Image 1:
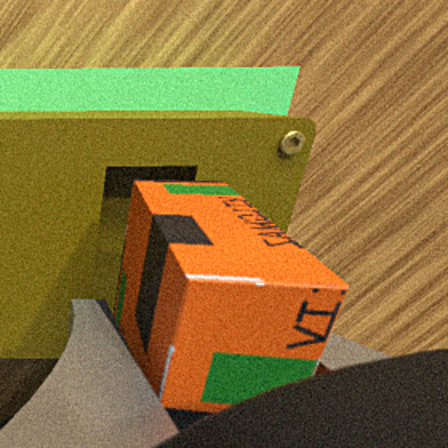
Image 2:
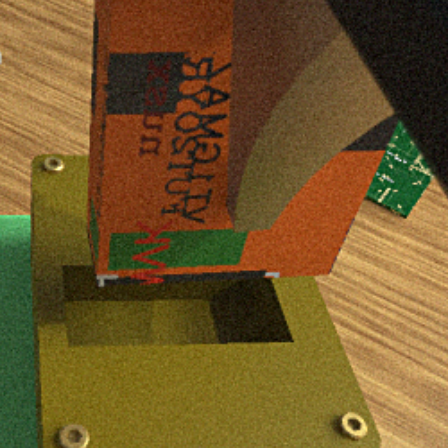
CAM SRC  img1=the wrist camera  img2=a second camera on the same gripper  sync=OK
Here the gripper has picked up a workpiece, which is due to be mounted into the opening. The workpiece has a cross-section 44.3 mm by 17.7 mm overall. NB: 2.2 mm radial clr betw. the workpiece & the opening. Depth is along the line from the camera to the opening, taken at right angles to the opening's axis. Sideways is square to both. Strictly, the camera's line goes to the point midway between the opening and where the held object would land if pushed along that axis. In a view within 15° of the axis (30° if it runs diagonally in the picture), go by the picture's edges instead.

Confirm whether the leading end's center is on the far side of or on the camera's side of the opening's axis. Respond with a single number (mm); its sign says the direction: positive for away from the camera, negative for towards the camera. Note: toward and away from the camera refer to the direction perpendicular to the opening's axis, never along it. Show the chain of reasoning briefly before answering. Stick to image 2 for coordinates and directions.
Image 2: leading end at (203, 251), opening at (174, 302)
Image 1: leading end at (158, 276), opening at (136, 261)
Let g be the gap along the axis, d the offset away from image 2's camera, and s the offset to the right in image 2
s ≈ 1.7 mm
In image 2 it looks 11.2 mm out along the axis: 0.64 g + 0.76 d - 0.01 s = 11.2
In image 1 it looks 5.9 mm out along the axis: 0.44 g - 0.85 d - 0.28 s = 5.9
Solving: g = 16.4 mm, d = 1.0 mm
Final answer: 1.0
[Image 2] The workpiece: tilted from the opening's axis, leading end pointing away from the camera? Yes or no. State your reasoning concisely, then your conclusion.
Leading end at (203, 251)
20 mm back along its center line: (224, 159)
If it were straight, that would be at (234, 170)
The difference has a component of 8.5 px away from the camera
At about 3.64 px/mm, that's 8.5 / 3.64 = 2.3 mm
Its back end leans asin(2.3 / 20) = 7° that way, so its leading end points towards the camera
Final answer: No
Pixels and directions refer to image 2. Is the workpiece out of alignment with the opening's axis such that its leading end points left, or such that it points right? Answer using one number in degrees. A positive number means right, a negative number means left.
7
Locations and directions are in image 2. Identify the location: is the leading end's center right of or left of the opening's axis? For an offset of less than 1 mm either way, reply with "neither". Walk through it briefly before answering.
Leading end at (203, 251), opening at (174, 302)
Gap along the axis ≈ 16.4 mm
Pushed straight in, it lands at (183, 302)
Its miss has a component of 7.9 px right
Scale that way ≈ 4.58 px/mm
Offset = 7.9 / 4.58 = 1.7 mm
Final answer: Right
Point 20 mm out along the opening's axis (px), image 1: (162, 289)
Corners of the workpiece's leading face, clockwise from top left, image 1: (133, 179), (222, 180), (179, 359), (106, 353)
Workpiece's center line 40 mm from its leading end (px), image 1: (199, 373)
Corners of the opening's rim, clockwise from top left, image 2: (61, 265), (266, 264), (293, 342), (68, 347)
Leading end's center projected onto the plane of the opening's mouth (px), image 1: (137, 254)
